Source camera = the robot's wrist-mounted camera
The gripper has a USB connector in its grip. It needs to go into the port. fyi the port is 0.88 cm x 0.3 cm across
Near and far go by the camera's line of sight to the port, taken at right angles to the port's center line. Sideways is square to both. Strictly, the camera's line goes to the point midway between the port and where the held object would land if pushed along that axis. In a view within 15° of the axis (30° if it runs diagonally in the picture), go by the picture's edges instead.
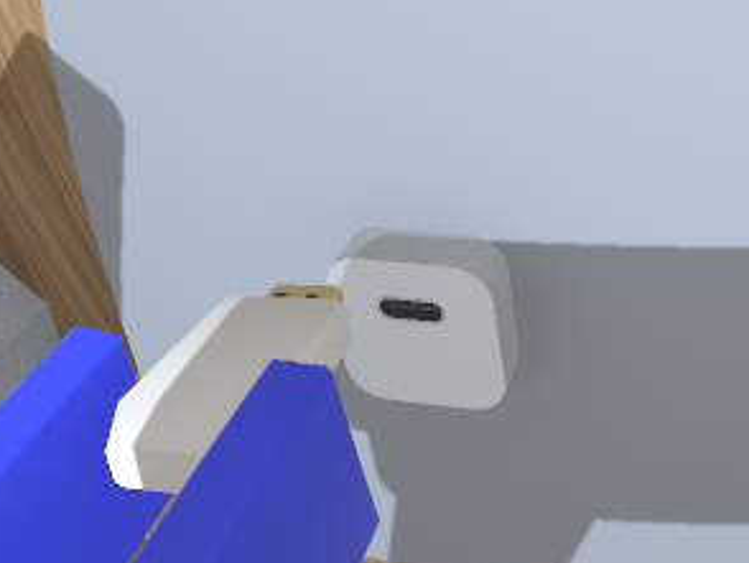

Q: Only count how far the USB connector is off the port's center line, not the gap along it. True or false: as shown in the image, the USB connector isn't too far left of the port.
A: False
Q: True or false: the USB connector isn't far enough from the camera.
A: True
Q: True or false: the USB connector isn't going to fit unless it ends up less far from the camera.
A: False
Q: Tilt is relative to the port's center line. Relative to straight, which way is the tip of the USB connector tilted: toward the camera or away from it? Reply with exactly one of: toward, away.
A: away
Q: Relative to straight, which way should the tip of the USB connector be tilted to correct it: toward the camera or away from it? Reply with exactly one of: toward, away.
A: toward
